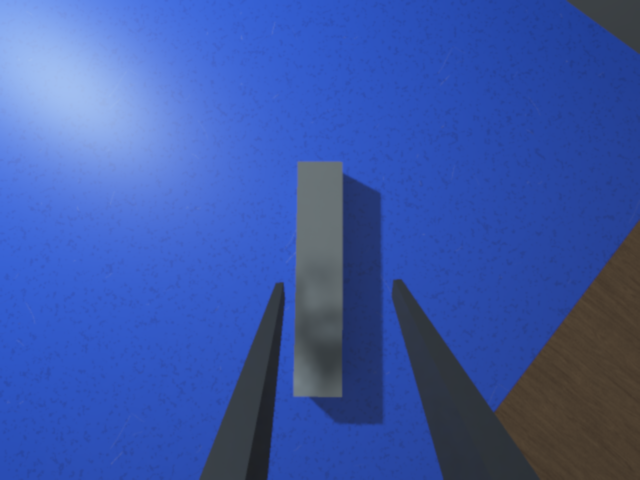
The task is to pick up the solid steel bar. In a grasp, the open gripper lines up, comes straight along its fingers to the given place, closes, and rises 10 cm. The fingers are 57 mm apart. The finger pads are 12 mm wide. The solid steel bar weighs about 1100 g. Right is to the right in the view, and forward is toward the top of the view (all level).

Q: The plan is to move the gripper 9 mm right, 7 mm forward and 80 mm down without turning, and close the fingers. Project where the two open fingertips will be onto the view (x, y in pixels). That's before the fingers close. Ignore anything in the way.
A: [307, 274] and [378, 272]

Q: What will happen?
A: A finger hits the solid steel bar on the way in.

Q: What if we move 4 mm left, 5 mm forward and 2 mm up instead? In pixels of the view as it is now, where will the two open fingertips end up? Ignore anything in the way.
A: [276, 281] and [385, 278]

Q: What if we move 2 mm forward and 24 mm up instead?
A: [278, 289] and [404, 286]

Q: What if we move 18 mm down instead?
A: [287, 288] and [385, 285]

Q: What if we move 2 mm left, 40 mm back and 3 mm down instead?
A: [280, 366] and [388, 363]
